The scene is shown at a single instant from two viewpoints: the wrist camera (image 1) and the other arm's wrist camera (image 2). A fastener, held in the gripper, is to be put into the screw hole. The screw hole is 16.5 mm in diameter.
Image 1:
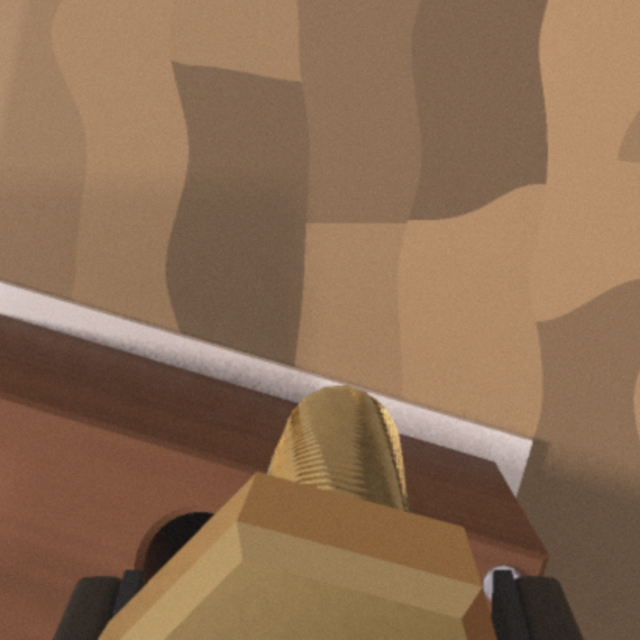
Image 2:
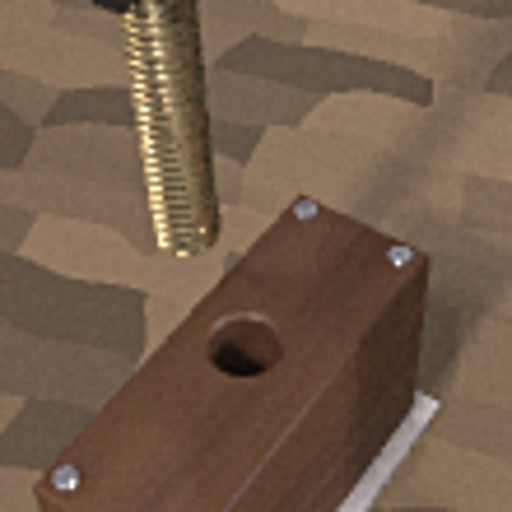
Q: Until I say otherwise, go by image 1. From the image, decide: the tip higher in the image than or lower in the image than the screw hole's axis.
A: higher
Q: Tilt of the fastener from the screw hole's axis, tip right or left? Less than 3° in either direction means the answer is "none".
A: none
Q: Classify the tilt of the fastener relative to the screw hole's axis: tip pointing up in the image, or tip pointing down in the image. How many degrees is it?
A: 0.8° down
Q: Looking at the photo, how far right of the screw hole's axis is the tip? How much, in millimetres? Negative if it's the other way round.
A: 20.2
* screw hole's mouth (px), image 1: (199, 571)
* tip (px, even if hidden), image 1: (340, 442)
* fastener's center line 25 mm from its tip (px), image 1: (336, 480)
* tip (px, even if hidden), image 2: (188, 233)
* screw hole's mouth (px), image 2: (244, 344)
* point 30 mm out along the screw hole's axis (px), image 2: (237, 256)
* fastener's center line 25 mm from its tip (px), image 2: (177, 157)
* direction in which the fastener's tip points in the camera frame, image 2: [-0.02, 0.57, 0.82]
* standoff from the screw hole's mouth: 9.8 mm
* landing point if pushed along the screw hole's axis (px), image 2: (191, 260)
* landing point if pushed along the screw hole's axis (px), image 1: (340, 429)
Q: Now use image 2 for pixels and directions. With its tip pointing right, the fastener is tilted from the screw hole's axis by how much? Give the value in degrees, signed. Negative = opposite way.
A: 1.2
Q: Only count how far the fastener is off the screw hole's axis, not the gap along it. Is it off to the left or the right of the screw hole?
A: left
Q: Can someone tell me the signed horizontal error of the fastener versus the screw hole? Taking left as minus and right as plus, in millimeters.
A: -10.4 mm
